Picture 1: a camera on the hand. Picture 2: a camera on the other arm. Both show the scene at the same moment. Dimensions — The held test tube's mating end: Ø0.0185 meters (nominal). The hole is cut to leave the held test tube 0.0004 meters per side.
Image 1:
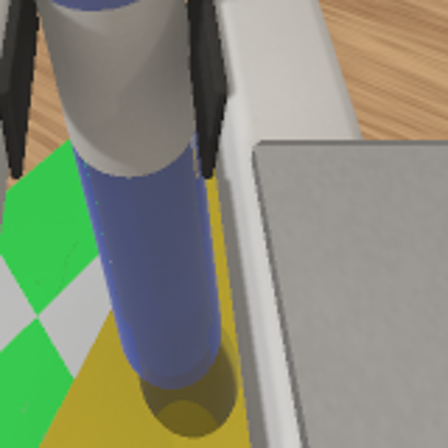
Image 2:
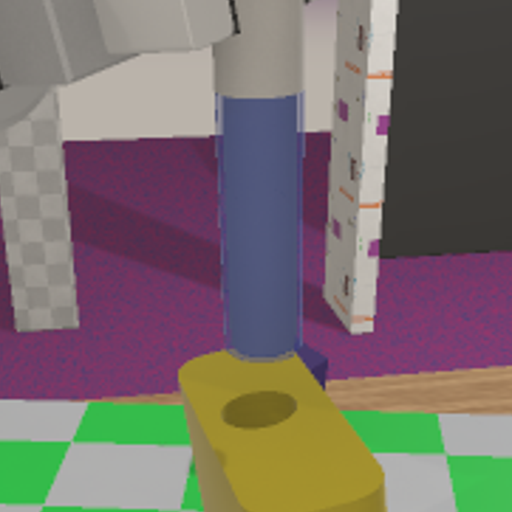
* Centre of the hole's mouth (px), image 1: (188, 367)
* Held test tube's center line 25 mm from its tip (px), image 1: (156, 245)
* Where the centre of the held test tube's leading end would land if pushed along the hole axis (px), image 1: (170, 359)

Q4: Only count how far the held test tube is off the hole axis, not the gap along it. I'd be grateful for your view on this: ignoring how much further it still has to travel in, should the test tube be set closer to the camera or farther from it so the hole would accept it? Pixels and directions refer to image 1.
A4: closer

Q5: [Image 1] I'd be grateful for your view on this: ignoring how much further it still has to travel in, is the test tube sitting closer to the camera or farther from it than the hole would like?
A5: farther

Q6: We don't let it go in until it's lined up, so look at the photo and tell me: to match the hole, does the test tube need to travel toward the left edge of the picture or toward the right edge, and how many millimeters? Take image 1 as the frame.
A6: Toward the right edge, 3.4 mm

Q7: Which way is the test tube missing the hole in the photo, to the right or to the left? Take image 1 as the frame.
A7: It's missing it to the left.
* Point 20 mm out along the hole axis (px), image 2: (247, 334)

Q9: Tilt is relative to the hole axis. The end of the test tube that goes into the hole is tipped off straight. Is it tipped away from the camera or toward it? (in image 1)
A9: toward

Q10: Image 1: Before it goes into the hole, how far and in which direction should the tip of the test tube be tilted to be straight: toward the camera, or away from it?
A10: 4° away from the camera
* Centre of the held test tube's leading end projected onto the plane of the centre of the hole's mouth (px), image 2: (271, 404)
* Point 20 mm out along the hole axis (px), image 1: (189, 322)
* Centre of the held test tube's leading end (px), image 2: (263, 348)
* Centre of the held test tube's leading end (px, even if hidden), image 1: (170, 325)
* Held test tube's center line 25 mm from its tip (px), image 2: (261, 245)
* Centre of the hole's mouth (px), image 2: (258, 409)

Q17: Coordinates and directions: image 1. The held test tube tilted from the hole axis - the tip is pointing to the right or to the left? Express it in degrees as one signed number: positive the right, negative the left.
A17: 5

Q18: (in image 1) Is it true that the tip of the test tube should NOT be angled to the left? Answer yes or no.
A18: no

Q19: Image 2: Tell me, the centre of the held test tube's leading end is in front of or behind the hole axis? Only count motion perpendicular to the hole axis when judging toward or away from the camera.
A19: Behind

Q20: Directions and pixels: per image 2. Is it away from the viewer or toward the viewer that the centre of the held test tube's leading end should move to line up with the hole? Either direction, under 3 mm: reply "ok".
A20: ok
